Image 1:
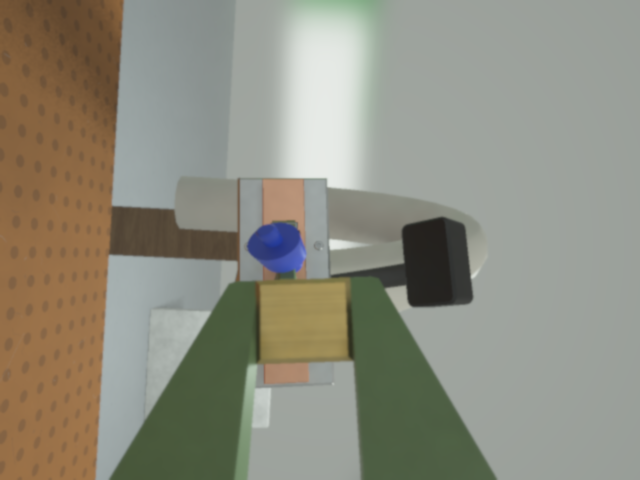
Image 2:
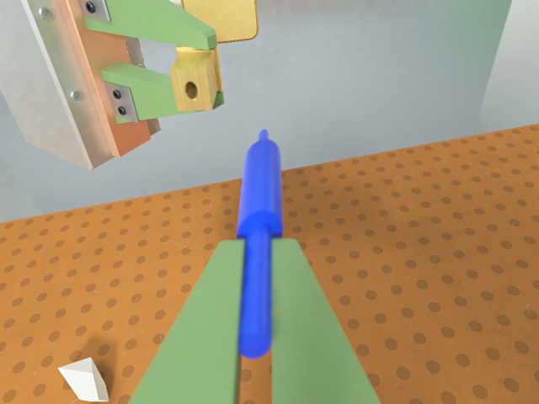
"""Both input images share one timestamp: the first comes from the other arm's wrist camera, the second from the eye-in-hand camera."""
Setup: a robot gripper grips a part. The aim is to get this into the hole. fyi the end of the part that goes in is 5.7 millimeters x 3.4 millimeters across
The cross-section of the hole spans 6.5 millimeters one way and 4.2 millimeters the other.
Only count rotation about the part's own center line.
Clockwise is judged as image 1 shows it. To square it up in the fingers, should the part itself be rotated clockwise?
Yes

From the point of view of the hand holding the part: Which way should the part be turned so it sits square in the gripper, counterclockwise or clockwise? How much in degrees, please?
Counterclockwise, 16°

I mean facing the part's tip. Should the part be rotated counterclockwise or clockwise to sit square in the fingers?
Clockwise
